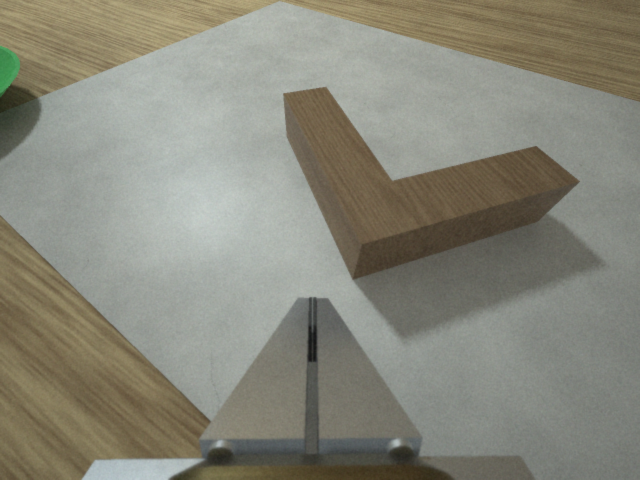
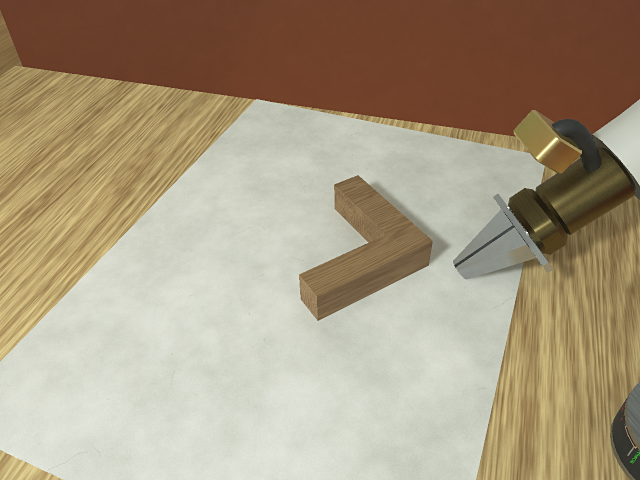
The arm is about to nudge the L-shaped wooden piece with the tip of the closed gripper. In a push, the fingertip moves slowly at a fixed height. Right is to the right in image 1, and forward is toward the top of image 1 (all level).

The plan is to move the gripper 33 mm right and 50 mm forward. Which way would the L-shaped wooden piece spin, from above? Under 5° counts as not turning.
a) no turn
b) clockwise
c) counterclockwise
c

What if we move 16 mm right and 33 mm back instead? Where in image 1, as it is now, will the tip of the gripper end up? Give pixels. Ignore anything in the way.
(355, 399)

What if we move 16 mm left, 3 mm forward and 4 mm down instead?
(277, 310)

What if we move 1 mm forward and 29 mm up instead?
(313, 283)
